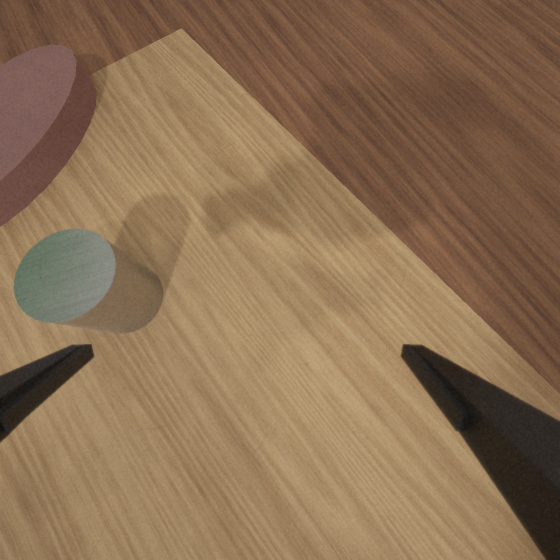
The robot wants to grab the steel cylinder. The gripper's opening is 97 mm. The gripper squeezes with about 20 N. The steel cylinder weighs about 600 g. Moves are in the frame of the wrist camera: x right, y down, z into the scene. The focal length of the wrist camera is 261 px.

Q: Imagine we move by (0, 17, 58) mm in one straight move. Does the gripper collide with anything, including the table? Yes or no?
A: No
